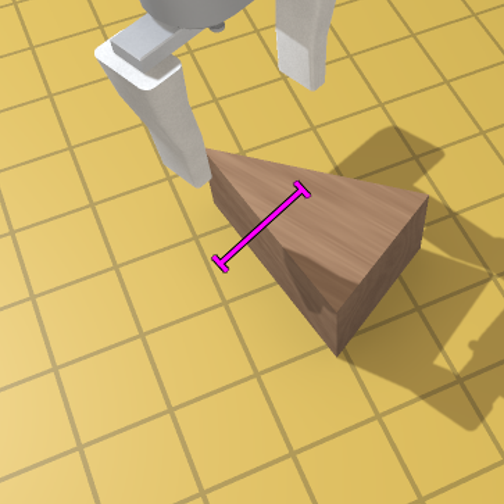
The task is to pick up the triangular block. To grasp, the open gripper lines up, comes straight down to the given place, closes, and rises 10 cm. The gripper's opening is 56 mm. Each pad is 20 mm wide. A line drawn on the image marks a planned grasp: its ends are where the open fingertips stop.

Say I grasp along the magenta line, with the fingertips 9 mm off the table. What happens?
It's held firmly, and lifts cleanly.
